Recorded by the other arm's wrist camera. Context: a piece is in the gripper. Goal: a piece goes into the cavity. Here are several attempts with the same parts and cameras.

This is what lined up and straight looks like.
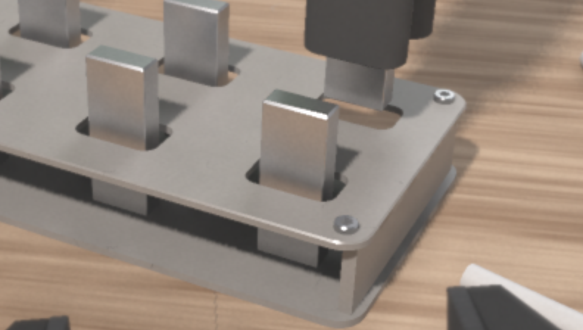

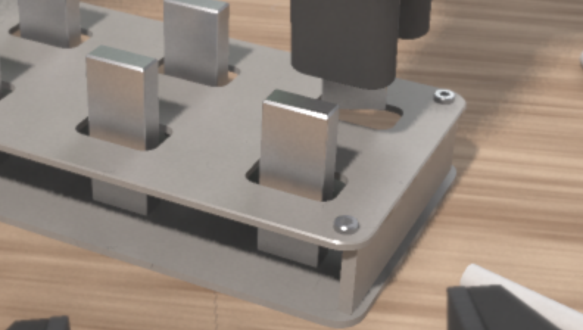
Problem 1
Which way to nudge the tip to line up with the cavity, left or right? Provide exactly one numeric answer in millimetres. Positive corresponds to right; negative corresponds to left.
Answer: 1

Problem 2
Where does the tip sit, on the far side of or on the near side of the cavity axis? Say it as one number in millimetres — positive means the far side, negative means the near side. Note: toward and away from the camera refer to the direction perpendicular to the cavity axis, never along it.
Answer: -2

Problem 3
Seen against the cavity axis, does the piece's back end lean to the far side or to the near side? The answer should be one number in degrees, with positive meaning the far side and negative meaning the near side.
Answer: -7
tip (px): [353, 102]
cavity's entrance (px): [356, 110]
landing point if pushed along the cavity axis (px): [352, 114]
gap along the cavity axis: 3 mm
